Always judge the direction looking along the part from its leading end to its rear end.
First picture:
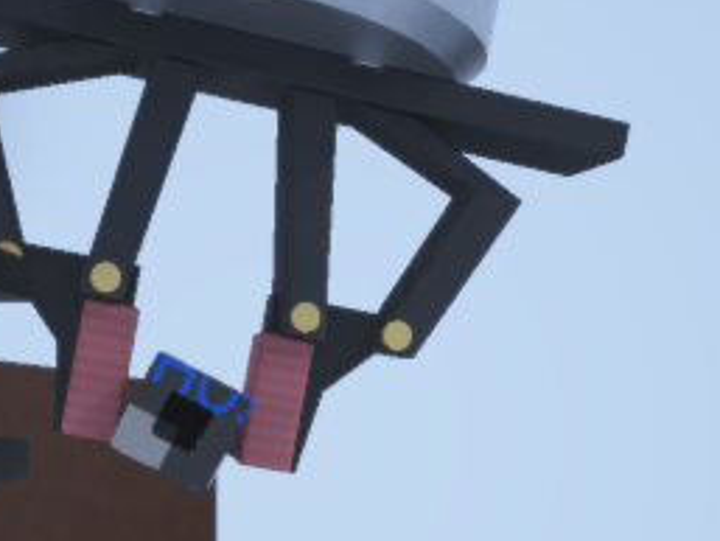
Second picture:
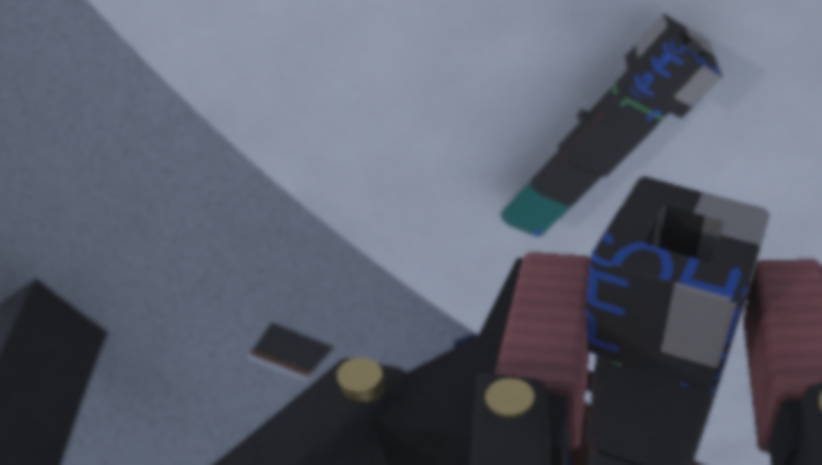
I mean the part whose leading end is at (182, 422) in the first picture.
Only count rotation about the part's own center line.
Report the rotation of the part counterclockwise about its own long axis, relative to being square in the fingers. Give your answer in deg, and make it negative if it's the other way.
-18

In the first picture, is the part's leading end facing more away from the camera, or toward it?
Toward

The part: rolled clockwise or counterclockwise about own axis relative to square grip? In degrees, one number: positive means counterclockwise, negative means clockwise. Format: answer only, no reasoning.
-18
